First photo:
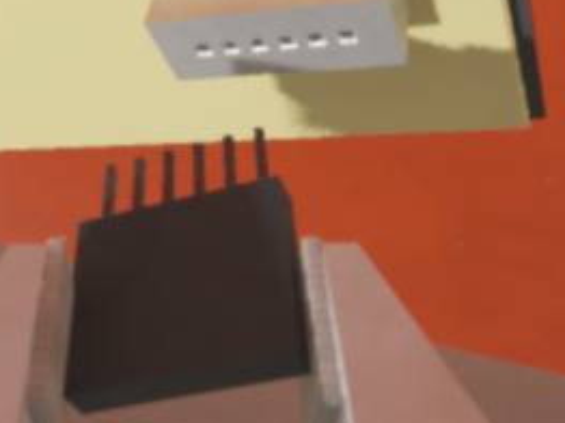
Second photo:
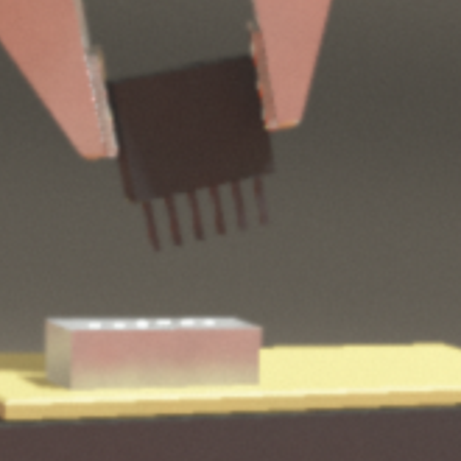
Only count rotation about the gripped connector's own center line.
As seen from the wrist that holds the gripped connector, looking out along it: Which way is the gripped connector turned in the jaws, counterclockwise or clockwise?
counterclockwise
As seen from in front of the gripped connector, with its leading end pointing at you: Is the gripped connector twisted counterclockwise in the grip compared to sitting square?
no
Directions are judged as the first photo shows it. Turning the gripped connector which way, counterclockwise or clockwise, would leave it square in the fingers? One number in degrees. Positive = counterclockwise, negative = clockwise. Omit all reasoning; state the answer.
-21.6
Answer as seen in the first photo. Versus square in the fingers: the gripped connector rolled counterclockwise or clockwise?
counterclockwise
